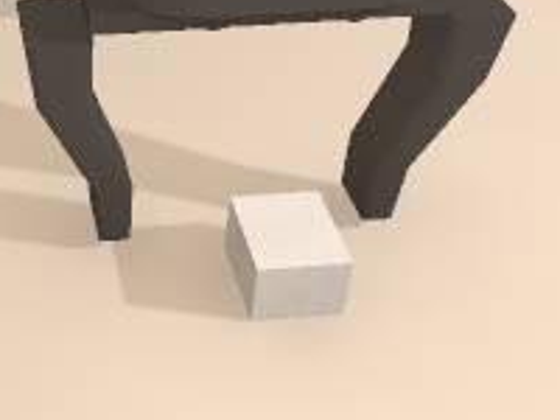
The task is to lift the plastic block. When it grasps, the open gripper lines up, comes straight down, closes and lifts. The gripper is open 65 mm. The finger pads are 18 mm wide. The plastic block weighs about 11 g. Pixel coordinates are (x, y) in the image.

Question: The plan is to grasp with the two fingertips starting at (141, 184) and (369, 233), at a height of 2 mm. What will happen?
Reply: A finger catches its edge, and pushes it aside.
